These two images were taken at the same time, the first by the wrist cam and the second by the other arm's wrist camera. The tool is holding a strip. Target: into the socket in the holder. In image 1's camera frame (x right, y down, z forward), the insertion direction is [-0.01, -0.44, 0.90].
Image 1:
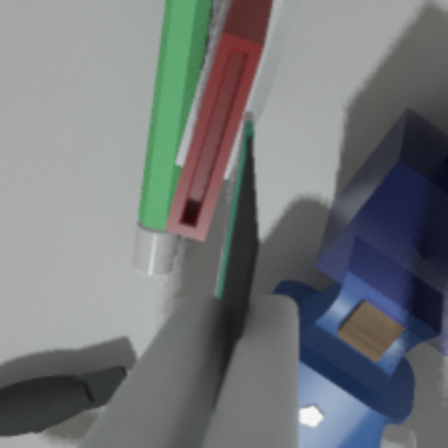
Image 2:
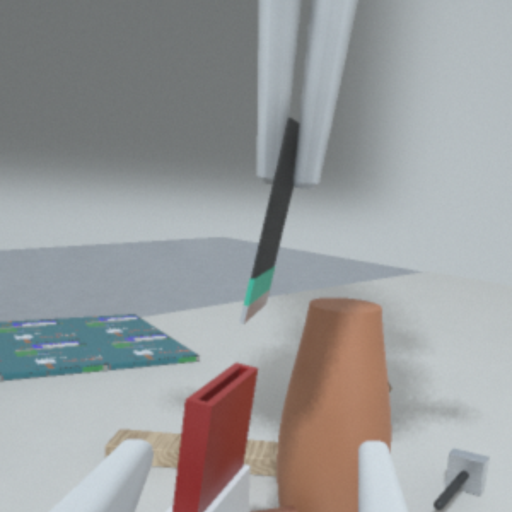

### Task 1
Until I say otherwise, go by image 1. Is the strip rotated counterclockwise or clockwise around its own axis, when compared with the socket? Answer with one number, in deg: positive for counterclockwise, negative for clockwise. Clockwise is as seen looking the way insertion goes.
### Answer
7

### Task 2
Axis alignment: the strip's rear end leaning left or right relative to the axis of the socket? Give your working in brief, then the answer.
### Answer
Tip at [232, 208]
30 mm back along its center line: [234, 307]
If it were straight, that would be at [211, 315]
The difference has a component of 19.5 px right
At about 8.71 px/mm, that's 19.5 / 8.71 = 2.2 mm
Its rear end leans asin(2.2 / 30) = 4° that way, so its tip points left
Final answer: right

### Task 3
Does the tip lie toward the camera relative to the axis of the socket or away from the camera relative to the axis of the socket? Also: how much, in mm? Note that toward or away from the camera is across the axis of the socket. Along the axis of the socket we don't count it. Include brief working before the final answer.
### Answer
Image 1: tip at [232, 208], socket at [212, 141]
Image 2: tip at [253, 312], socket at [224, 382]
Let g be the gap along the axis, d the offset away from image 1's camera, and s the offset to the right in image 1
s ≈ 5.0 mm
In image 1 it looks 8.1 mm out along the axis: 0.38 g + 0.93 d - 0.03 s = 8.1
In image 2 it looks 17.2 mm out along the axis: 0.94 g - 0.33 d - 0.08 s = 17.2
Solving: g = 19.1 mm, d = 1.1 mm
Final answer: away, 1.1 mm

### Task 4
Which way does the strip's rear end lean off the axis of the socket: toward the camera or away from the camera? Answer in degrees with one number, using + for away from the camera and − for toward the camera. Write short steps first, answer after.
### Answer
If it were straight, the strip would be seen about 25° from end-on
It's seen about 22° from end-on
Its rear end leans 25 - 22 = 3° toward the camera, so its tip points away from the camera
Final answer: -3

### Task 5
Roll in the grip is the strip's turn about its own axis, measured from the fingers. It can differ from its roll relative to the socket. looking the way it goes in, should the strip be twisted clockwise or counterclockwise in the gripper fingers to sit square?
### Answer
counterclockwise
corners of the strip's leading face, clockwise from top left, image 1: [244, 111], [253, 113], [221, 297], [214, 296]
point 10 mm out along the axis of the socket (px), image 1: [206, 166]
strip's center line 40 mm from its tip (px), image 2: [295, 138]
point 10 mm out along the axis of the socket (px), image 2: [230, 344]
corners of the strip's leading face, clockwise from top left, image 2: [239, 322], [262, 303], [266, 304], [244, 324]
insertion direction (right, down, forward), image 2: [-0.18, 0.92, 0.35]
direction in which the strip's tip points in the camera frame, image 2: [-0.26, 0.92, 0.30]
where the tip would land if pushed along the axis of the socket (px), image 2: [242, 388]
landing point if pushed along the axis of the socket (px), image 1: [243, 155]
